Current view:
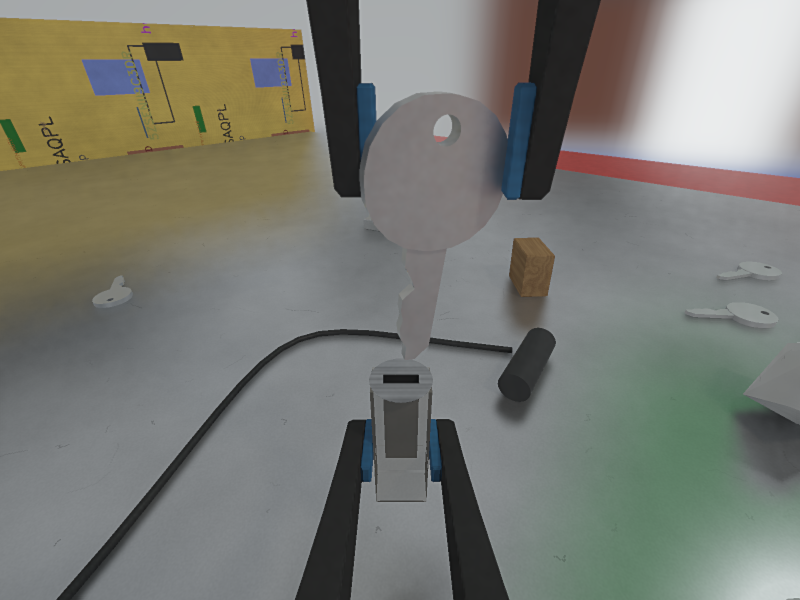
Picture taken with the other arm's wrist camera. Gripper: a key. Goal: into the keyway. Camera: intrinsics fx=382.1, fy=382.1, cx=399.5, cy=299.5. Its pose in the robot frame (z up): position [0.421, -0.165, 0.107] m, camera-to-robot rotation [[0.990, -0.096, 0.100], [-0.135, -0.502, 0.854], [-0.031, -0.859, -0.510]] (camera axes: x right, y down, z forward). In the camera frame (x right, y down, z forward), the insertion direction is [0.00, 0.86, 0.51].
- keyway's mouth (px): x=401, y=379
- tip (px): x=407, y=355
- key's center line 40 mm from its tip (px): x=442, y=131
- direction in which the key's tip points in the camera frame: [-0.11, 0.85, 0.51]
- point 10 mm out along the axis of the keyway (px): x=400, y=338
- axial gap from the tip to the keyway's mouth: 0.006 m
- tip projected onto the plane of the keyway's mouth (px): x=407, y=379
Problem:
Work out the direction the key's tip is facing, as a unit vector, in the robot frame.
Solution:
[-0.14, 0.02, -0.99]
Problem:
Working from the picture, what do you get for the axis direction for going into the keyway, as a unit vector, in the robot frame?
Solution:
[-0.03, 0.01, -1.00]
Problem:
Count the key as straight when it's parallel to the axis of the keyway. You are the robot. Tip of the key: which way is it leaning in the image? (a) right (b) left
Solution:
b
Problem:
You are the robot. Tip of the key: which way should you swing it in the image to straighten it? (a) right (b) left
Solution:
a
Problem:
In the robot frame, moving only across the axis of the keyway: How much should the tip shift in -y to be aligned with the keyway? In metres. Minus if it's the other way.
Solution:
0.000
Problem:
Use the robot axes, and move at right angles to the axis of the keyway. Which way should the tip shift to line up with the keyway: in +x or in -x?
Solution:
-x
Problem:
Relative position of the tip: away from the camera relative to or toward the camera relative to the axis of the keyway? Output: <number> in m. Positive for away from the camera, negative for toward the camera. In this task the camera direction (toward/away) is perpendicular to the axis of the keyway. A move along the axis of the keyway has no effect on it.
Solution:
0.000
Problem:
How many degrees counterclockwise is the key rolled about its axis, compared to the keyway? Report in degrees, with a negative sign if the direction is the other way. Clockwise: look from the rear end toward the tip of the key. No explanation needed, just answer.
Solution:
16.1
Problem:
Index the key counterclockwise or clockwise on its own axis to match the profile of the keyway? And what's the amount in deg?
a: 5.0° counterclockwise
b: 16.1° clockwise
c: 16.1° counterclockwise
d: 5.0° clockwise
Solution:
b
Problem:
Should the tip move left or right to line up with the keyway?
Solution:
left
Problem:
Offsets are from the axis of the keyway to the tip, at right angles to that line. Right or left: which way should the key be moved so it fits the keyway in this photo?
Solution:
left
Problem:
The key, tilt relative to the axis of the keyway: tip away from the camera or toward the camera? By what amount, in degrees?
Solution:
0.0°
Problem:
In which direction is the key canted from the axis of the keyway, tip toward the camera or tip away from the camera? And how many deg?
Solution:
0.0°
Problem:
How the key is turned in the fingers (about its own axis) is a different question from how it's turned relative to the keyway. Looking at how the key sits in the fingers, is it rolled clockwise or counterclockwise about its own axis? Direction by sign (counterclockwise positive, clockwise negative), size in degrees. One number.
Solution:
19.4
